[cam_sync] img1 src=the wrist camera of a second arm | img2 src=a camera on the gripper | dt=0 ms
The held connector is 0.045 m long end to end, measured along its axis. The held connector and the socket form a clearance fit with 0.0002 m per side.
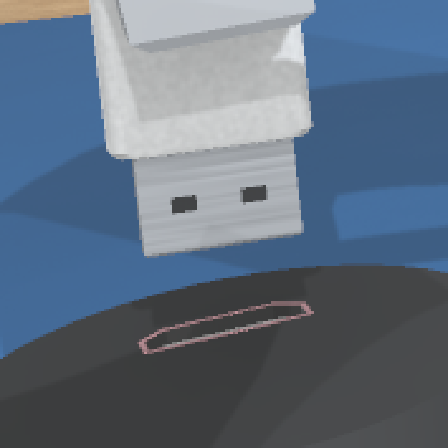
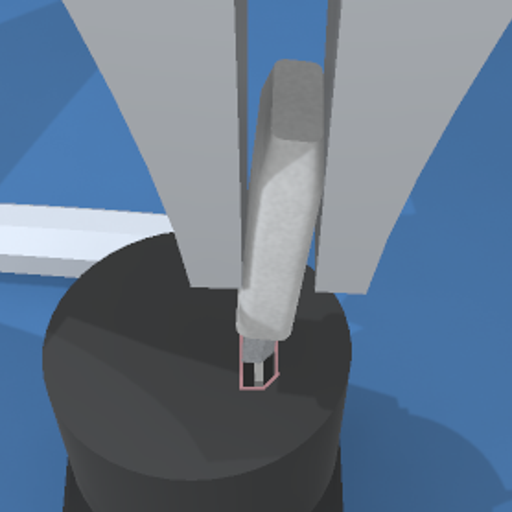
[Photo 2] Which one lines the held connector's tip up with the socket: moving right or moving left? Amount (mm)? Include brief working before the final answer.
Bottom at (259, 323), socket at (258, 347)
Gap along the axis ≈ 7.6 mm
Pushed straight in, it lands at (258, 353)
Its miss has a component of 0.1 px right
Scale that way ≈ 6.58 px/mm
Offset = 0.1 / 6.58 = 0.0 mm
Answer: 0.0 mm
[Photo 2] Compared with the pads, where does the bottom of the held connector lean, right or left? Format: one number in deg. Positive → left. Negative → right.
5
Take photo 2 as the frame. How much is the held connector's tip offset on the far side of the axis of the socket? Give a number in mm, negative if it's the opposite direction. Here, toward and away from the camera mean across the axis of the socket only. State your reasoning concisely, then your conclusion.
Photo 2: bottom at (259, 323), socket at (258, 347)
Photo 1: bottom at (222, 242), socket at (224, 324)
Let g be the gap along the axis, d the offset away from photo 2's camera, and s the offset to the right in photo 2
s ≈ 0.0 mm
In photo 2 it looks 3.6 mm out along the axis: 0.58 g + 0.81 d = 3.6
In photo 1 it looks 7.2 mm out along the axis: 0.95 g - 0.03 d + 0.31 s = 7.2
Solving: g = 7.5 mm, d = -1.0 mm
Answer: -1.0
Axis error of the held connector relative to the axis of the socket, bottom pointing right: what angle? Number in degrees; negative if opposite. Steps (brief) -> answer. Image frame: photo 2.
Bottom at (259, 323)
30 mm back along its center line: (282, 188)
If it were straight, that would be at (260, 176)
The difference has a component of 21.6 px right
At about 8.32 px/mm, that's 21.6 / 8.32 = 2.6 mm
Its top leans asin(2.6 / 30) = 5° that way, so its bottom points left
Answer: -5
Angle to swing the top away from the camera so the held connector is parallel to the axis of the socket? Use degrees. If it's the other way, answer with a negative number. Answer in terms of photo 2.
4
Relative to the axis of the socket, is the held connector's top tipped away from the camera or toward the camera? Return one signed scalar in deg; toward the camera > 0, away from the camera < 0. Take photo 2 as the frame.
4
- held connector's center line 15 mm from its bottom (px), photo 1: (202, 77)
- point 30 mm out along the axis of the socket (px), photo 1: (168, 1)
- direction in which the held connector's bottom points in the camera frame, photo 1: [0.10, 0.99, 0.09]
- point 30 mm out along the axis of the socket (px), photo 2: (260, 212)
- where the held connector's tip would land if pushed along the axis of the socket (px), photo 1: (235, 322)
